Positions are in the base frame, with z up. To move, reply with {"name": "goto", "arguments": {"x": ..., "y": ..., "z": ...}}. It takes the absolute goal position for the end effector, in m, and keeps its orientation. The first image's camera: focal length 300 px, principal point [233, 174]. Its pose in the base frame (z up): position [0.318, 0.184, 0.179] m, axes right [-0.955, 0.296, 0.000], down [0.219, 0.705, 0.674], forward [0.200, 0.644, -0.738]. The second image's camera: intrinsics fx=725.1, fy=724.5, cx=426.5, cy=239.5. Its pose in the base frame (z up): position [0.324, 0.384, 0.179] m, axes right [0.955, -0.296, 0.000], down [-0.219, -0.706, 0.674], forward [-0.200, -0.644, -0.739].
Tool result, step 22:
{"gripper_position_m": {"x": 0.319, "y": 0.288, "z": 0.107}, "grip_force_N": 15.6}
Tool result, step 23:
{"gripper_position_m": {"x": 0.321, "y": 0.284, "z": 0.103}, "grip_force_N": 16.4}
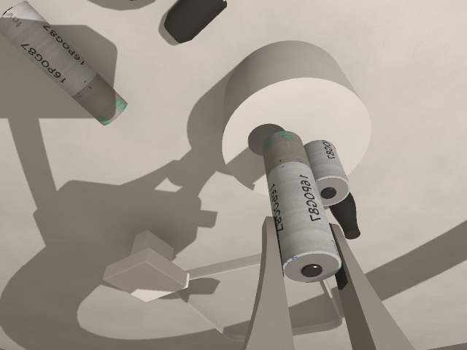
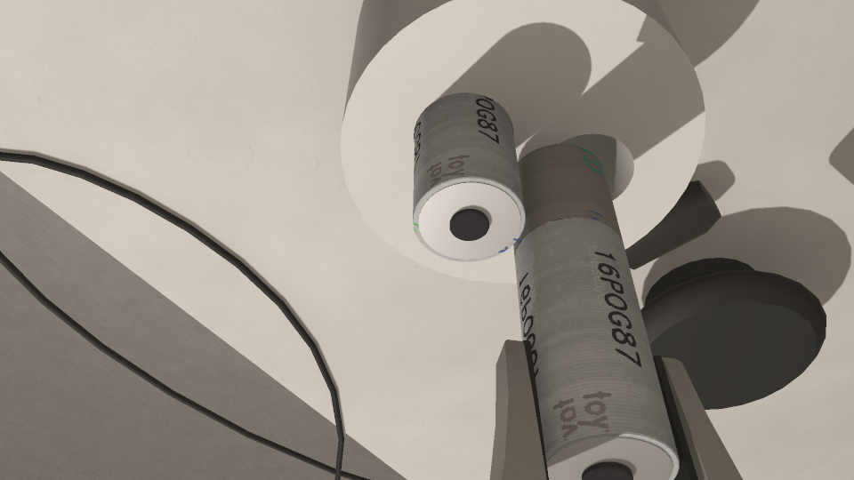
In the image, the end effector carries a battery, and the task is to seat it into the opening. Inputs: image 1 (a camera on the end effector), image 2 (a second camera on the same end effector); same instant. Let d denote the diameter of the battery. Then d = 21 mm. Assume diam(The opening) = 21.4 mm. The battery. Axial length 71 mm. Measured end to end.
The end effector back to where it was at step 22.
{"name": "goto", "arguments": {"x": 0.319, "y": 0.288, "z": 0.107}}

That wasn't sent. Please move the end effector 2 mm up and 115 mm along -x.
{"name": "goto", "arguments": {"x": 0.206, "y": 0.284, "z": 0.105}}

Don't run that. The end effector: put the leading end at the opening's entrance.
{"name": "goto", "arguments": {"x": 0.328, "y": 0.281, "z": 0.099}}
